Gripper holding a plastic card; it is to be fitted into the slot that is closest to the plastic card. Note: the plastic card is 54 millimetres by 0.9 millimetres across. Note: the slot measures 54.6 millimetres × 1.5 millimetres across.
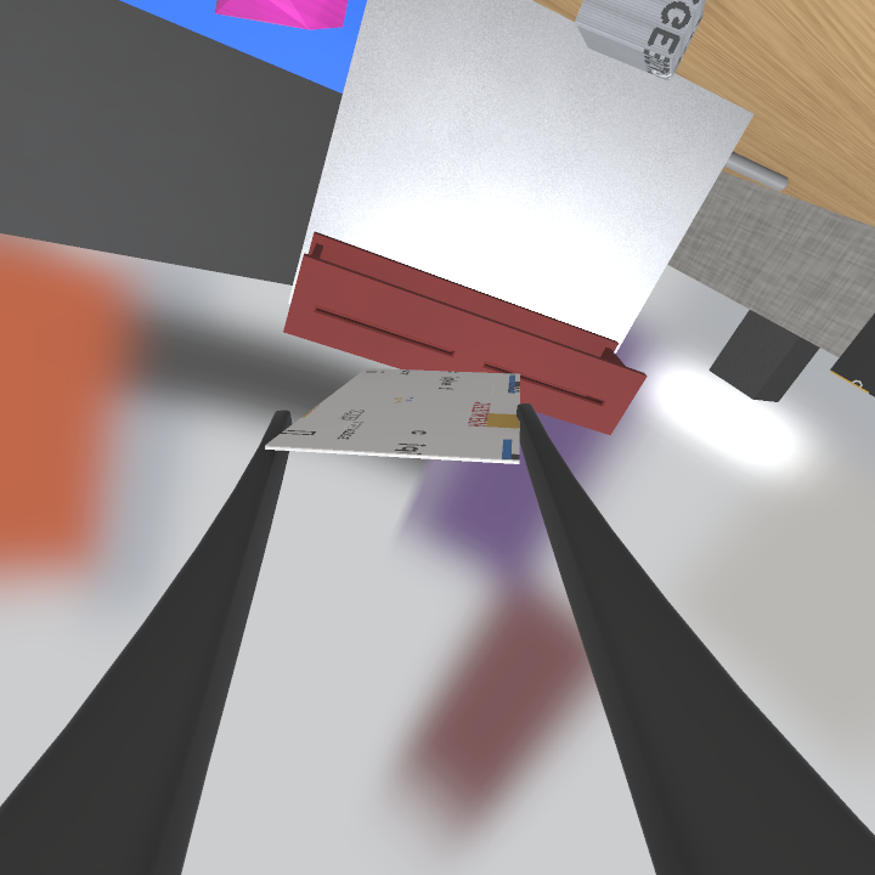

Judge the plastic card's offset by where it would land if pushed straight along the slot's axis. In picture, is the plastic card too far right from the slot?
Yes
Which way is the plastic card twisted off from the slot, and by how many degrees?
Counterclockwise, 21.0°
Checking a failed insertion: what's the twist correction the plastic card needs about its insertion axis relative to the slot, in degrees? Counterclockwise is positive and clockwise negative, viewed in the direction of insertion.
-21.0°
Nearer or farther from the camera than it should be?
farther
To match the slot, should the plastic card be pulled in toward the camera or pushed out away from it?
Pulled in
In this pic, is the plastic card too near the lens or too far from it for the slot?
Too far
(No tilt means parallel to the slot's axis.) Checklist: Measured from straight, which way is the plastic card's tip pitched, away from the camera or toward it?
The tip is pitched 15.0° away from the camera.
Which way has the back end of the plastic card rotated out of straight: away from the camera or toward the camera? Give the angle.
Toward the camera, 15.0°
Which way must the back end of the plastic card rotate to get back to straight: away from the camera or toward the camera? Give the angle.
Away from the camera, 15.0°
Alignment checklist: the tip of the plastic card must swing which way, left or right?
left
